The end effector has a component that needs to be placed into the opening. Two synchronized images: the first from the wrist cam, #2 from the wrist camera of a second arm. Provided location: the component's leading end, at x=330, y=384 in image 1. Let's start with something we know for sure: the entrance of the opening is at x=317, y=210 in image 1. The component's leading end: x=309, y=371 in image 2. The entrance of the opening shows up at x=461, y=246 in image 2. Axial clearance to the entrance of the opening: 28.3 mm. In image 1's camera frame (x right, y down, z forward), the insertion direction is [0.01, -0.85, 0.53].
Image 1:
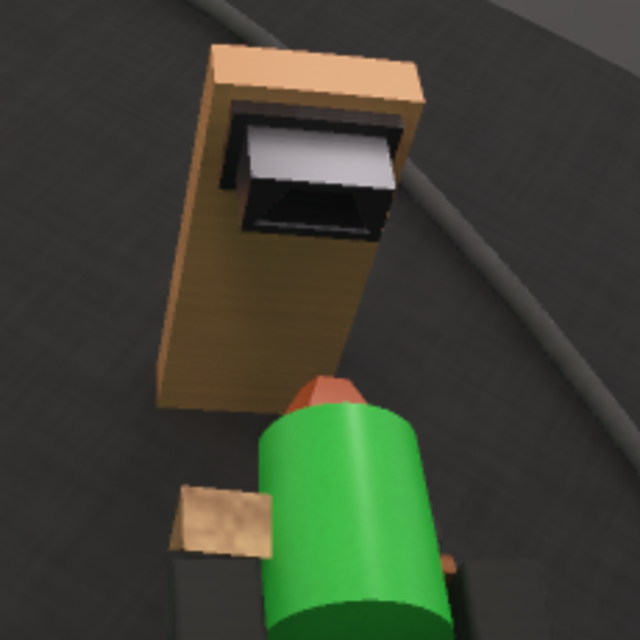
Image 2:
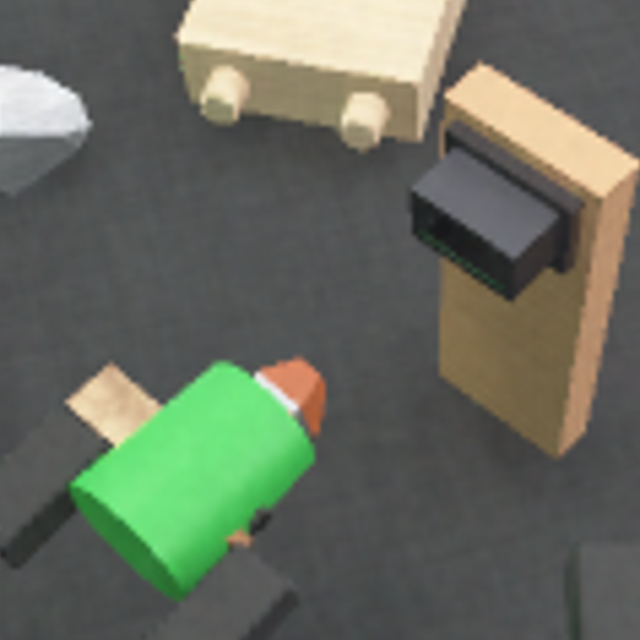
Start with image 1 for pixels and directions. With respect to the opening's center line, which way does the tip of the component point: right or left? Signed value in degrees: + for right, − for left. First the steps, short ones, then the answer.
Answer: Tip at x=330, y=384
30 mm back along its center line: x=356, y=625
If it were straight, that would be at x=356, y=625
The difference has a component of 0.0 px right
At about 10.07 px/mm, that's 0.0 / 10.07 = 0.0 mm
Its back end leans asin(0.0 / 30) = 0° that way
So: 0
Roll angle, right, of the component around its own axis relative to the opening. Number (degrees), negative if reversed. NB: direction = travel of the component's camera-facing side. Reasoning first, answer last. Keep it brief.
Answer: Across its tip, its midline runs from x=306, y=381 to x=354, y=387
Matched to the opening, that would run from x=306, y=382 to x=354, y=385
So it's rolled about 6° right
So: +6
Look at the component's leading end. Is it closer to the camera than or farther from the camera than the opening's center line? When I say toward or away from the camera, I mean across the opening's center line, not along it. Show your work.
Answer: Image 1: tip at x=330, y=384, opening at x=317, y=210
Image 2: tip at x=309, y=371, opening at x=461, y=246
Let g be the gap along the axis, d the offset away from image 1's camera, and s the offset to the right in image 1
s ≈ -1.0 mm
In image 1 it looks 19.2 mm out along the axis: 0.71 g + 0.7 d = 19.2
In image 2 it looks -1.7 mm across the axis (down is positive): 0.68 d + 0.73 s = -1.7
Solving: g = 28.4 mm, d = -1.4 mm
So: closer
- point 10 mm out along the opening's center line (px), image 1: x=325, y=269
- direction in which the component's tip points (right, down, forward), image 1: [0.01, -0.85, 0.53]
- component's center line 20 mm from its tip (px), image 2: x=198, y=476
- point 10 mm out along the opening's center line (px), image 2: x=412, y=292
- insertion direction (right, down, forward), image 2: [0.66, -0.67, 0.34]
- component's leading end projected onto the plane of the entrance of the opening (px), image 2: x=453, y=236
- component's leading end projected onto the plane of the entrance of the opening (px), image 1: x=308, y=203
